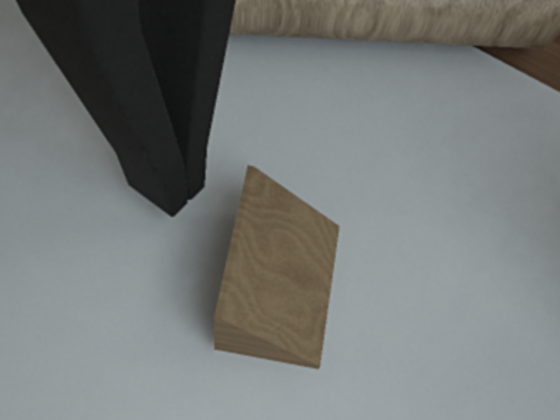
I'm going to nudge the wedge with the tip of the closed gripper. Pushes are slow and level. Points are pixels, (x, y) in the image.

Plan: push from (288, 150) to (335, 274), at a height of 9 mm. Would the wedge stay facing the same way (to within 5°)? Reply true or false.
false
